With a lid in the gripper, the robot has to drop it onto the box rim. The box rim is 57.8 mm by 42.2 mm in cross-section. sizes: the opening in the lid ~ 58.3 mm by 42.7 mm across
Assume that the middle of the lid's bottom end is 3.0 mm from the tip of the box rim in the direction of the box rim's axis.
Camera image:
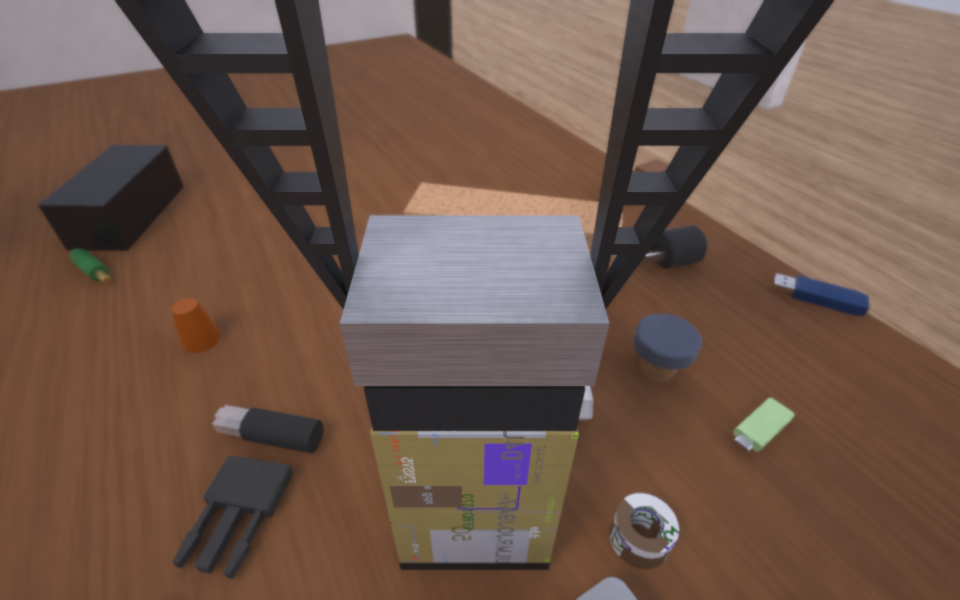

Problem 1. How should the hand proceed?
It's lined up and straight, so guide it straight on.
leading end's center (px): (474, 324)
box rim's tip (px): (474, 331)
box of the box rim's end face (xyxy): [363, 285, 585, 389]
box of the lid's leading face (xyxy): [354, 275, 594, 386]
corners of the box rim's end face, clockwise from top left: (384, 285), (564, 285), (585, 389), (363, 389)
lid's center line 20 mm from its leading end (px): (474, 269)
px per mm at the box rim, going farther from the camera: 2.4
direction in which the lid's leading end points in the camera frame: [0.00, 0.75, 0.66]
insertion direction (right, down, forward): [0.00, 0.75, 0.66]
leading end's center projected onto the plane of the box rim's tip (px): (474, 331)
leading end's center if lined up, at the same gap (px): (474, 324)
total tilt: 0 degrees
